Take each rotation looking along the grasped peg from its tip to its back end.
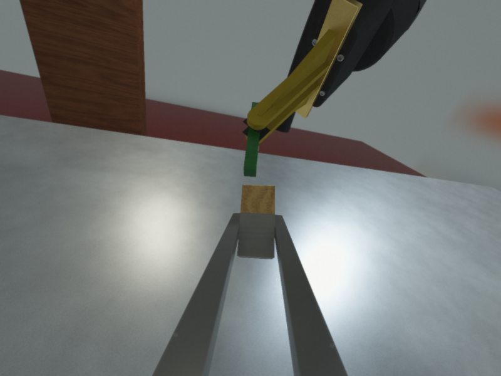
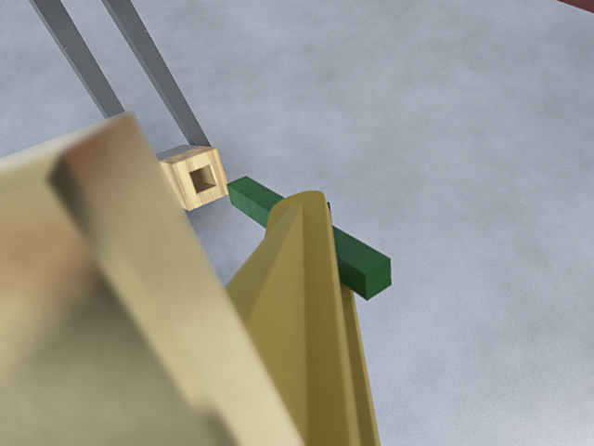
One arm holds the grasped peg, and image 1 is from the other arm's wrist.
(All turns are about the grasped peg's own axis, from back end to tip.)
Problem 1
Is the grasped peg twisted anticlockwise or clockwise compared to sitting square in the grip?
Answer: anticlockwise
